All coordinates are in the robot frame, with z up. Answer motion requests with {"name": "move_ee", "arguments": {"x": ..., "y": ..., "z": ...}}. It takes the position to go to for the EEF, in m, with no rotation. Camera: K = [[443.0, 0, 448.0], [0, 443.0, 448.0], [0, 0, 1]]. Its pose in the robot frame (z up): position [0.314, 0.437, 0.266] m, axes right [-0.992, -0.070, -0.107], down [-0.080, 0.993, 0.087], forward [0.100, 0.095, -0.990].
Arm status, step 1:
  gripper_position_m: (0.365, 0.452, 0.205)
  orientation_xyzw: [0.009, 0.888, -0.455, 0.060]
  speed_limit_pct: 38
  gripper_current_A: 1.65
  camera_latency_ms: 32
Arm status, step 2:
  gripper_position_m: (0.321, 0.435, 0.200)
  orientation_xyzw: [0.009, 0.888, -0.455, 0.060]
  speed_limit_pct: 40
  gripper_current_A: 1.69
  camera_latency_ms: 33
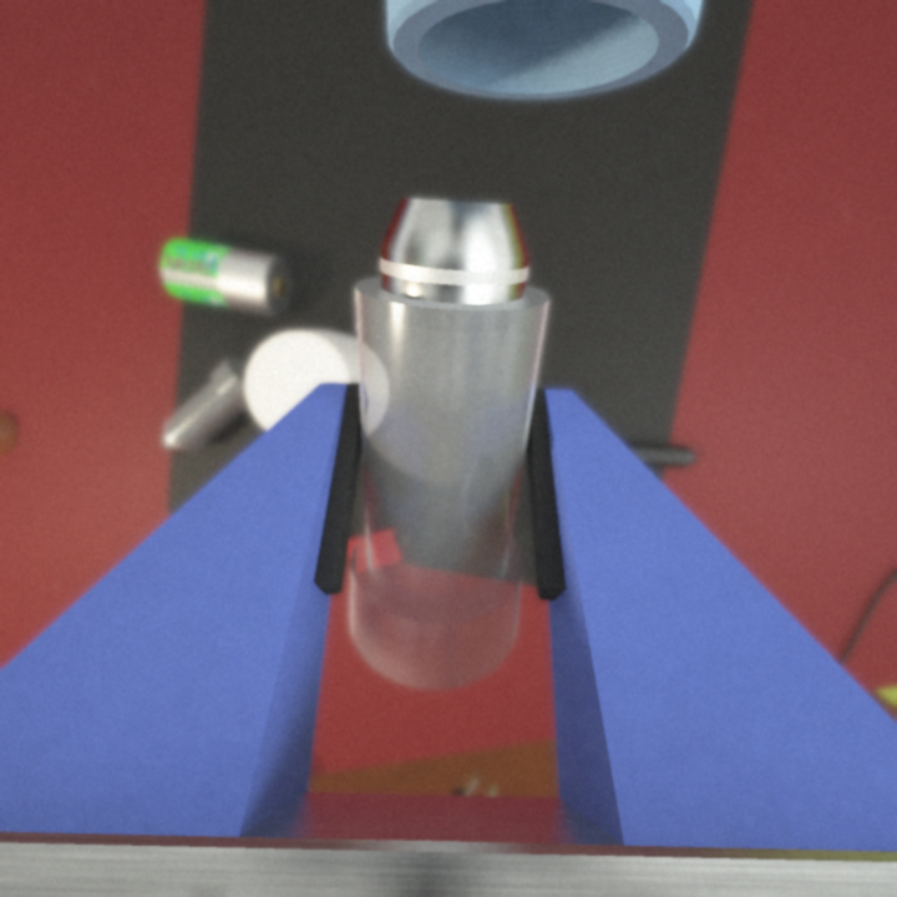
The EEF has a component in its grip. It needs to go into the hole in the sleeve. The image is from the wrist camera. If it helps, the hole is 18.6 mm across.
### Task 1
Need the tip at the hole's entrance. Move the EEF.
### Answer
{"name": "move_ee", "arguments": {"x": 0.314, "y": 0.430, "z": 0.213}}
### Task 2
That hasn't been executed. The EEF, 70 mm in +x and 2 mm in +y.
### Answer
{"name": "move_ee", "arguments": {"x": 0.391, "y": 0.437, "z": 0.200}}
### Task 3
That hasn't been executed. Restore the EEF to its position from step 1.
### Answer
{"name": "move_ee", "arguments": {"x": 0.365, "y": 0.452, "z": 0.205}}
